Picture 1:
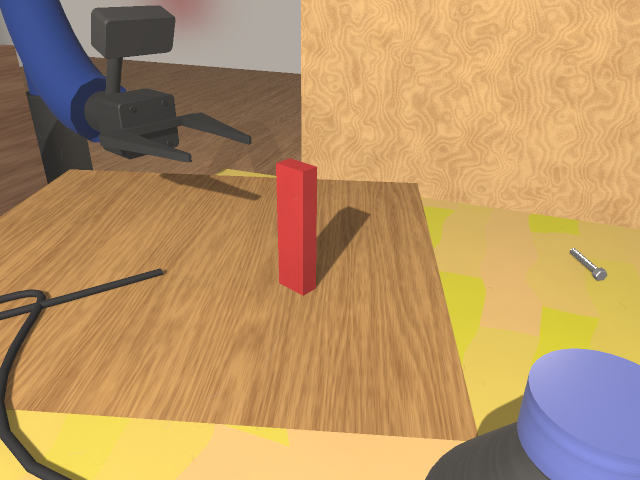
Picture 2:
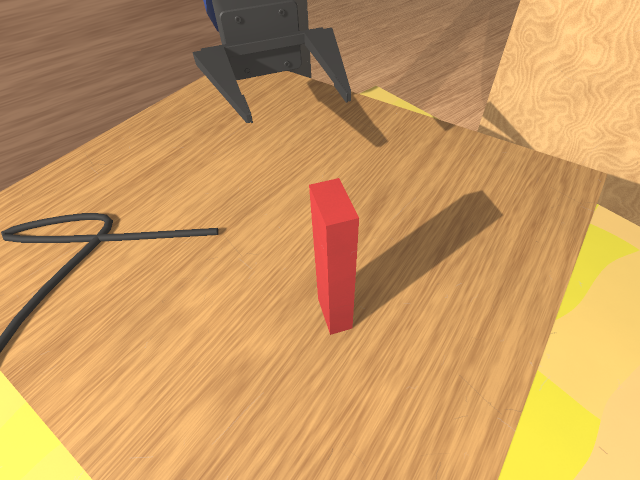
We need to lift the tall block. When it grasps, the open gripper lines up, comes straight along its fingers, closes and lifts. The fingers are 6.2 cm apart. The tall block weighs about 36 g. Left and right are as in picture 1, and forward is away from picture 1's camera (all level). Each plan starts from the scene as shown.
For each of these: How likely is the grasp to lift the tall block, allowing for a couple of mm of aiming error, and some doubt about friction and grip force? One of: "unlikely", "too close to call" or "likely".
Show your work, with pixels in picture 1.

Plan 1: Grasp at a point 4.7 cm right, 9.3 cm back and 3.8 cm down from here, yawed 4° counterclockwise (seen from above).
Open fingertips: (238, 257) and (295, 225)
Their height above the table: 5.1 cm
Way in: a finger hits the tall block at (286, 226).
Answer: unlikely

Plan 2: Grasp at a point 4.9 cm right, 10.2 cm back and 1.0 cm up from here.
Open fingertips: (233, 196) and (300, 171)
Their height above the table: 9.9 cm
Way in: a finger hits the tall block at (281, 161).
Answer: unlikely

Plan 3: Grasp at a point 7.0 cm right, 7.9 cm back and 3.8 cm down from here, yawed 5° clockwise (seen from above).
Open fingertips: (269, 244) and (330, 219)
Their height above the table: 5.1 cm
Way in: clear.
The fingers overlap it by 2.0 cm from their tips.
Width at the pads: 1.3 cm
Once gripped, the pads press on it head-on.
Weight: about 36 g
Center of mass: (296, 228)
The pads can hold that.
Answer: likely

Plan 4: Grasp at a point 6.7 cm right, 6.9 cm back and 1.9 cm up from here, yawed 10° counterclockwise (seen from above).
Open fingertips: (272, 166) and (318, 142)
Their height above the table: 10.8 cm
Way in: clear.
Between the pads: nothing. They close 0.3 cm to the side of it.
Answer: unlikely

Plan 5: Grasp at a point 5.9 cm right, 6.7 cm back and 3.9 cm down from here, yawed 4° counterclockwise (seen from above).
Open fingertips: (260, 240) and (312, 212)
Their height above the table: 5.0 cm
Way in: clear.
The fingers overlap it by 0.5 cm from their tips.
Width at the pads: 1.4 cm
Once gripped, the pads press on it head-on.
Weight: about 36 g
Center of mass: (296, 228)
The pads can hold that.
Answer: likely
